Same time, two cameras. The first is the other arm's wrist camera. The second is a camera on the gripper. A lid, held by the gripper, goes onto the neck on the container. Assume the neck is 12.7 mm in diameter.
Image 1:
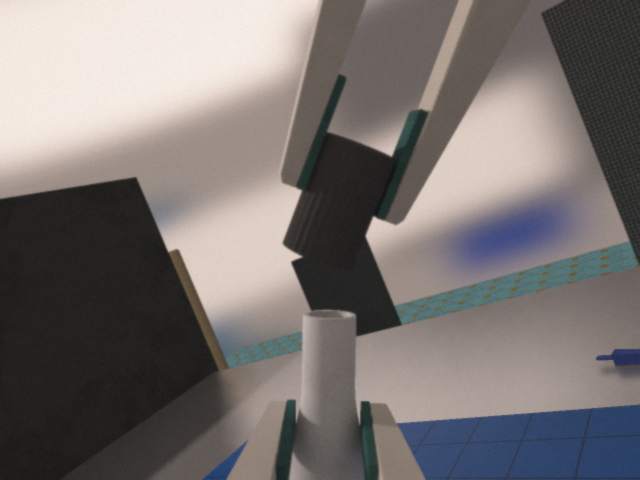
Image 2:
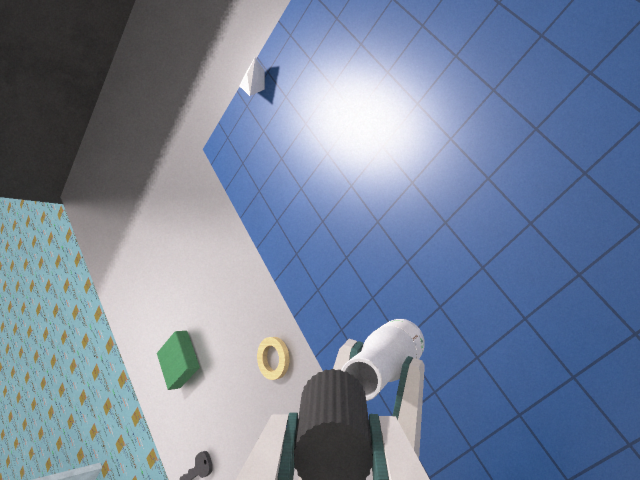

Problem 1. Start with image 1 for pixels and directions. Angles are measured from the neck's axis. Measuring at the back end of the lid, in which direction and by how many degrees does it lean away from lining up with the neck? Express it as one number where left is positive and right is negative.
-20°
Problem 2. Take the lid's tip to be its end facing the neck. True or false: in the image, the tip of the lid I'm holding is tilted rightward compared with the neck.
False
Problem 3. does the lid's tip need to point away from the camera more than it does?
no
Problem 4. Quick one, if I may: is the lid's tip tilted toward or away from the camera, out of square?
Away
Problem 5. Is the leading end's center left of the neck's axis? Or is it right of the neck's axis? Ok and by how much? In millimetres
left, 3.1 mm
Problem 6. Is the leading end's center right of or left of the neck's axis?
left
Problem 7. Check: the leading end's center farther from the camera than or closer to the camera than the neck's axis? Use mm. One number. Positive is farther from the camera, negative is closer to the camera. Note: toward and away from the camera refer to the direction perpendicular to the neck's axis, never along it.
-2.8
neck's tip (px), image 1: (329, 314)
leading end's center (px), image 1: (317, 255)
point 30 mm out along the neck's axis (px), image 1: (331, 188)
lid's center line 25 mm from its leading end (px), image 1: (356, 154)
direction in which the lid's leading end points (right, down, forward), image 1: [-0.36, 0.92, 0.13]
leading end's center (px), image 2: (333, 399)
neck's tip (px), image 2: (360, 379)
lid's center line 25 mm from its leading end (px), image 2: (333, 453)
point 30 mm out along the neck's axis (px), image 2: (326, 411)
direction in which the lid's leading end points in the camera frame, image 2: [0.03, -0.17, 0.99]
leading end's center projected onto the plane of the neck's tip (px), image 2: (348, 385)
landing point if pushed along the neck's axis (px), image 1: (316, 316)
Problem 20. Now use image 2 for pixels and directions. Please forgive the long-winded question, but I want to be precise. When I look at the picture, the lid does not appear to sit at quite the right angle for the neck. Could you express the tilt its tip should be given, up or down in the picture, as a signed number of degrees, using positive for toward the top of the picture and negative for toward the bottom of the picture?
-10°
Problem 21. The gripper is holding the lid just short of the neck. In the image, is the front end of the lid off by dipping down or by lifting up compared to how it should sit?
up
